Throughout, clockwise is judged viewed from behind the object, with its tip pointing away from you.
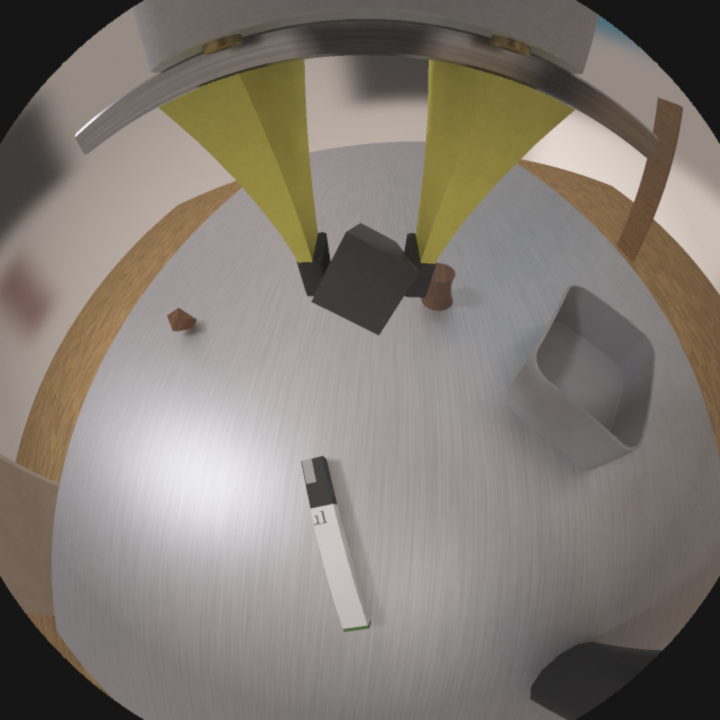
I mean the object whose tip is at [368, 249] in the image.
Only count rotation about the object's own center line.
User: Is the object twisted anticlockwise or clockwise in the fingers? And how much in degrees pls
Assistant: clockwise, 28°
